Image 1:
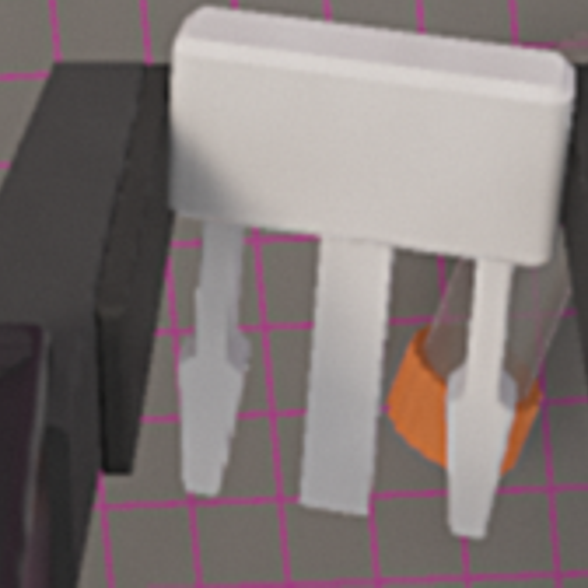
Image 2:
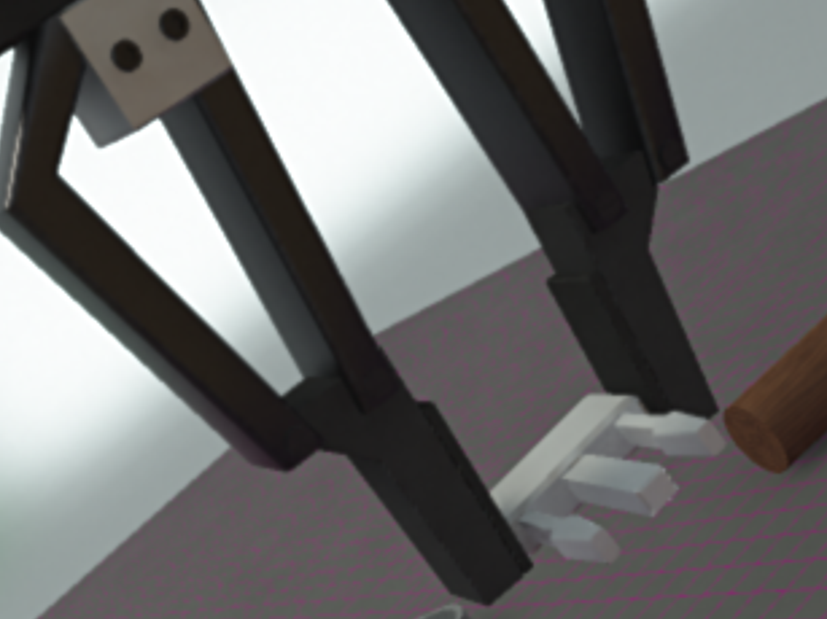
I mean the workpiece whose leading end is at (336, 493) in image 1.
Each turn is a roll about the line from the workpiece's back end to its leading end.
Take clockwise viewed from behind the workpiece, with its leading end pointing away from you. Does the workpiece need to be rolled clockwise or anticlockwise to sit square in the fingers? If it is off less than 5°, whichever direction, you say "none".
anticlockwise
